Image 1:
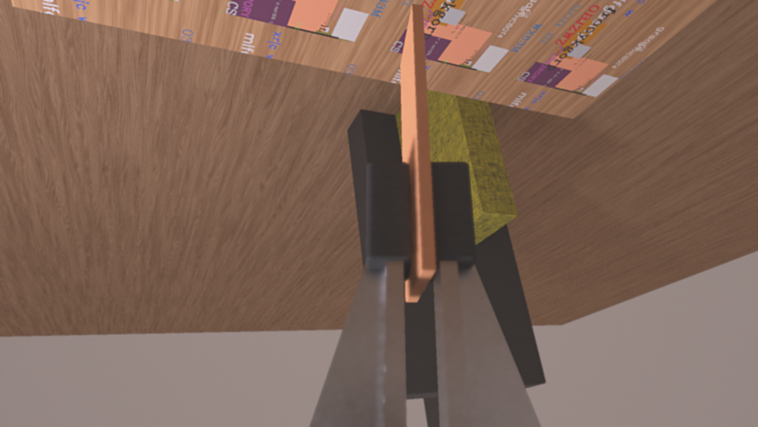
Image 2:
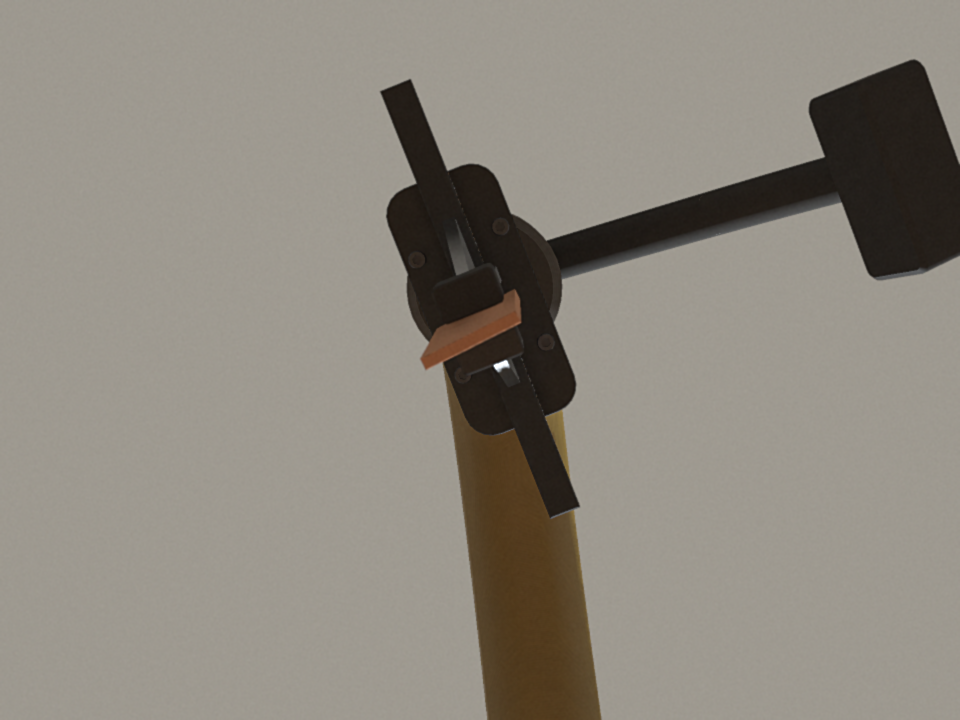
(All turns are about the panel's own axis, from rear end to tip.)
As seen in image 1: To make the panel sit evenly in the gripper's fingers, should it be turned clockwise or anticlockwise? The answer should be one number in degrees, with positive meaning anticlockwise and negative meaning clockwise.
5.4
